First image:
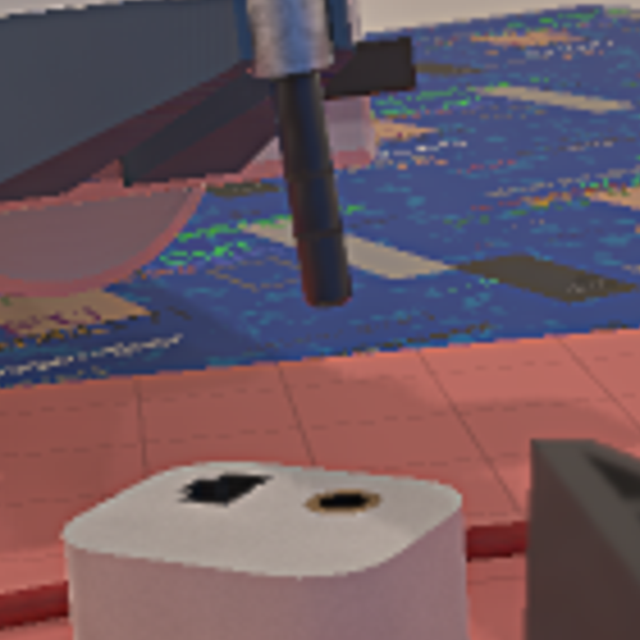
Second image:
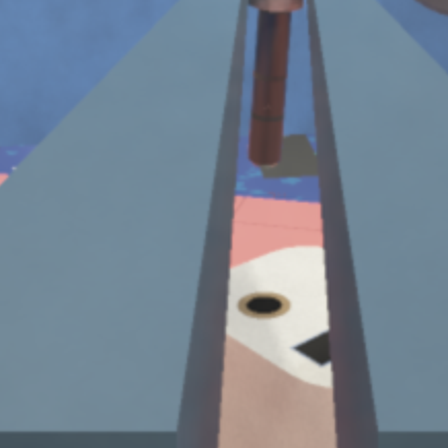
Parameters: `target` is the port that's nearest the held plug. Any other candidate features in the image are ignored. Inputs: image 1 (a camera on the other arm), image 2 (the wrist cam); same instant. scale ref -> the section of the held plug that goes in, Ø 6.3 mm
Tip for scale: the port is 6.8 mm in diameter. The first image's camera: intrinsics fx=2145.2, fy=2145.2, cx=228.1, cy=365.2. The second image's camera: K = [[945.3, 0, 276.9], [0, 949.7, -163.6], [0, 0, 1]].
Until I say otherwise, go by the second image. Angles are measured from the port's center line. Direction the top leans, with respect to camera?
Toward the camera.
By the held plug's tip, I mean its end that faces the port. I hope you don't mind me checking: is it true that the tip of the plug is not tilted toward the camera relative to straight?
Yes
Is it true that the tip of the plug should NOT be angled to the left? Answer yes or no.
yes
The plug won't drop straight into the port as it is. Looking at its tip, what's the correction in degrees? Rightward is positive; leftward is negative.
+4°
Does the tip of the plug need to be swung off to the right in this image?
Yes.
